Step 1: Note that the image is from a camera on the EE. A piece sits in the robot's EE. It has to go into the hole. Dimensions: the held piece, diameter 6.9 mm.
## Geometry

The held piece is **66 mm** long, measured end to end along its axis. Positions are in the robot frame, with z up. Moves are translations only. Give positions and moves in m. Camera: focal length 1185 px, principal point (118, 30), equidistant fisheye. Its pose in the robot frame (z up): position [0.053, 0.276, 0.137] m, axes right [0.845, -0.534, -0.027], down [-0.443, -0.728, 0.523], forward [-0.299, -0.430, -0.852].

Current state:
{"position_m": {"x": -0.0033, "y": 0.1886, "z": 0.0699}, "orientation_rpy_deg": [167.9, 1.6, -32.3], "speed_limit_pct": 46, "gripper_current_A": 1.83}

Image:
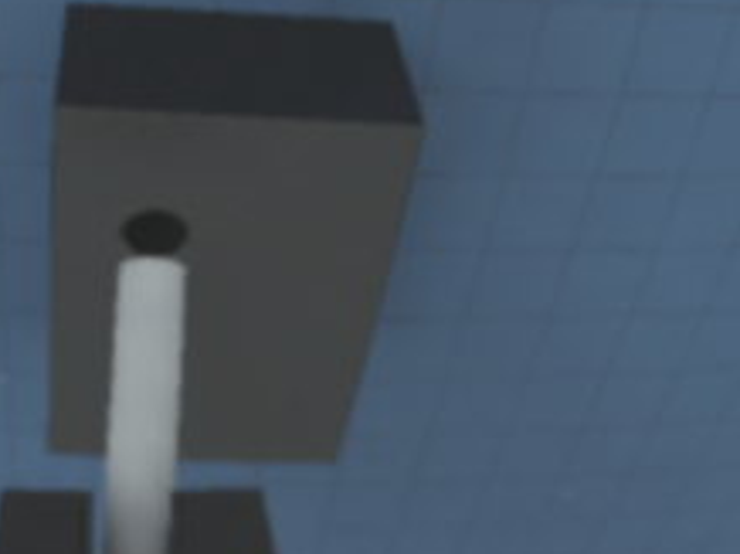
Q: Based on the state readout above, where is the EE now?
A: {"x": -0.0033, "y": 0.1886, "z": 0.0699}
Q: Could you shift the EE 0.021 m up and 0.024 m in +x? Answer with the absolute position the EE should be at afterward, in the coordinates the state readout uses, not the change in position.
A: {"x": 0.0207, "y": 0.1886, "z": 0.0909}
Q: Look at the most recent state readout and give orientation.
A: [167.9, 1.6, -32.3]
